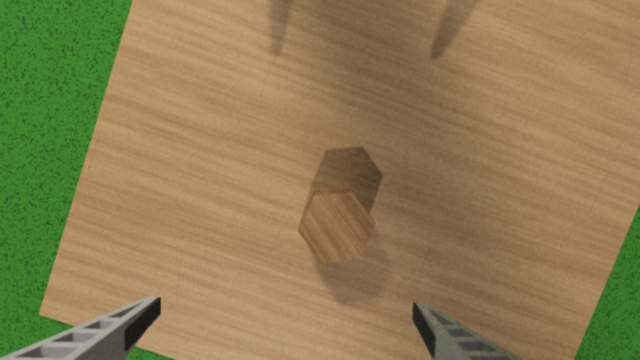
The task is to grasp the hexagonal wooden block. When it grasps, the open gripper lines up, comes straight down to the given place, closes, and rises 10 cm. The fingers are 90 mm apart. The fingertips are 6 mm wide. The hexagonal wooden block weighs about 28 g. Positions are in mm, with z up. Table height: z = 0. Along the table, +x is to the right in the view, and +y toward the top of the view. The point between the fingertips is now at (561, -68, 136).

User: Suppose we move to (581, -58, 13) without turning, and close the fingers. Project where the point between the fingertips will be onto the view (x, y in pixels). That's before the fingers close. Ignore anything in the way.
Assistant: (331, 218)

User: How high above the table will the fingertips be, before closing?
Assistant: 13 mm

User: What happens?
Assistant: It's held firmly, and lifts cleanly.

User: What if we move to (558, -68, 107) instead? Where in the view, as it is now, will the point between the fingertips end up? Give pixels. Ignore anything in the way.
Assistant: (283, 281)

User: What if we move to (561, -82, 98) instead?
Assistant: (293, 305)
